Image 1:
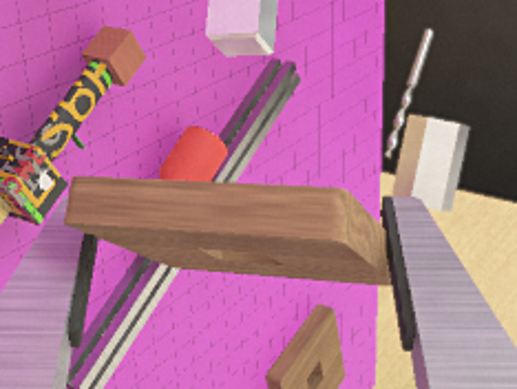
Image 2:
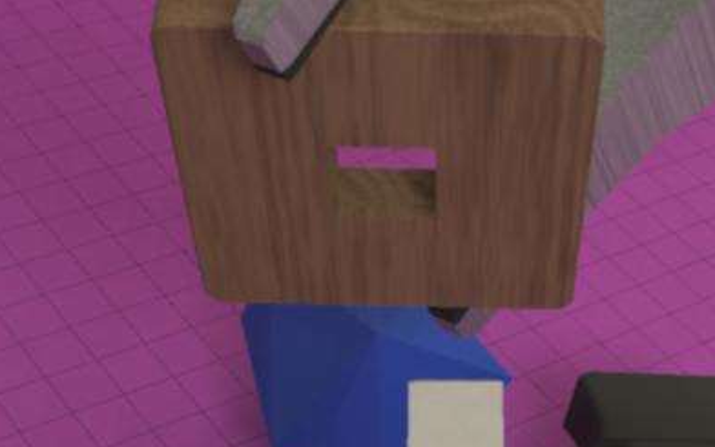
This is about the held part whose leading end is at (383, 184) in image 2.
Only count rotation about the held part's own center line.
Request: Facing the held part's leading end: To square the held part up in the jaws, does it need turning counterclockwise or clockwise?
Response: Counterclockwise
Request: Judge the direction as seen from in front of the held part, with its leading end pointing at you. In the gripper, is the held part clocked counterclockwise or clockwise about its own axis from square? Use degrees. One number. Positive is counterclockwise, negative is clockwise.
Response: -19
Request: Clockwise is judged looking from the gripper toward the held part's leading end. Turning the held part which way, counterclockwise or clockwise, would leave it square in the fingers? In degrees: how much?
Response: Clockwise, 19 deg
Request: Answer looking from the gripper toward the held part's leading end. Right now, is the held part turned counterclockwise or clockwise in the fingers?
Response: Counterclockwise
